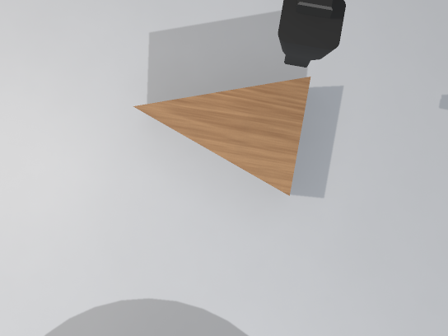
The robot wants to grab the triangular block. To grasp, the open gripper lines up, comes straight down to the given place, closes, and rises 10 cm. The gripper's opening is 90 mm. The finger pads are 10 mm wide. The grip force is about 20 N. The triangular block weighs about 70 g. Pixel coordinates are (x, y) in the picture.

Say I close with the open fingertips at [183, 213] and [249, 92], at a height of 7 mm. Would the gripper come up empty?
Yes
